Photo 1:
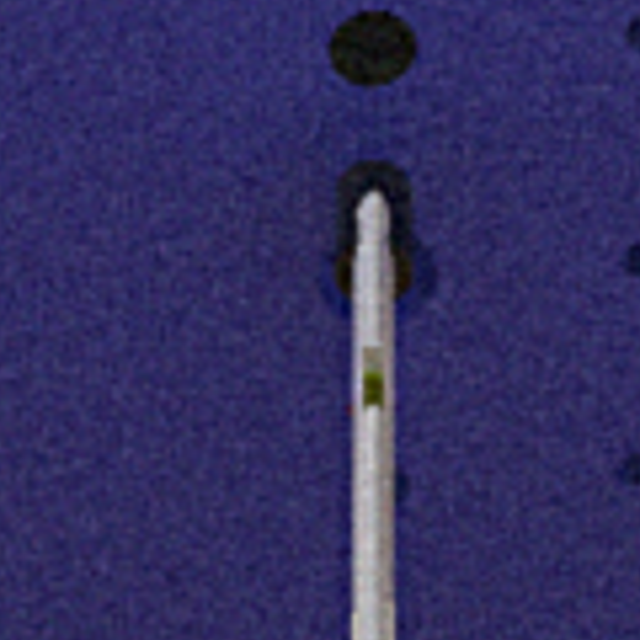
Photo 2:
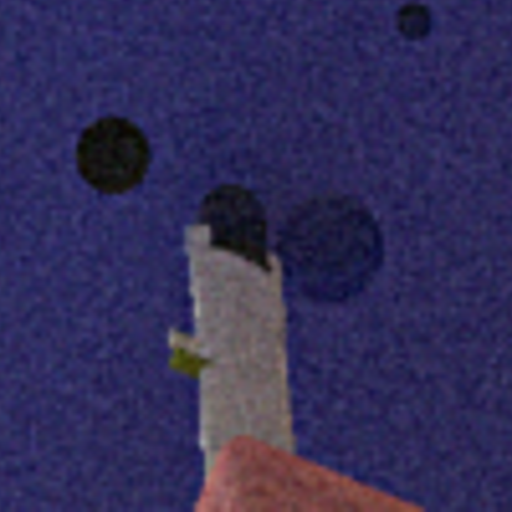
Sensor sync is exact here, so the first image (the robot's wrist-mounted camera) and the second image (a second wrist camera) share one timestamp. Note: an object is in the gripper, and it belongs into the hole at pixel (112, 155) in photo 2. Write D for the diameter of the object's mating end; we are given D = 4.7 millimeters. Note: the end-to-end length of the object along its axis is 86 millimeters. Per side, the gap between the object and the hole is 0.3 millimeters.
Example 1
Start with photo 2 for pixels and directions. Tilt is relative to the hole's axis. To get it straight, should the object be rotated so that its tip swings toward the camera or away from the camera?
Away from the camera

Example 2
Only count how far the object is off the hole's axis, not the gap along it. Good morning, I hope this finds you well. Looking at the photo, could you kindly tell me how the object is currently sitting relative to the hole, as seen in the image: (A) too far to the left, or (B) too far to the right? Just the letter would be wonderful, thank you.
B

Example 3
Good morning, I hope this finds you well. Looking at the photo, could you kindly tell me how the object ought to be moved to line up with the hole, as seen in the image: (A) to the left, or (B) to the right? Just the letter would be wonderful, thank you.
A

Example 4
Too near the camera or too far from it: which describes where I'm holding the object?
Too far from it.

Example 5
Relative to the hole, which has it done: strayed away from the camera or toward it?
away

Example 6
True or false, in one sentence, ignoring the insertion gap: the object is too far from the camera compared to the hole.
True, it is too far from the camera.
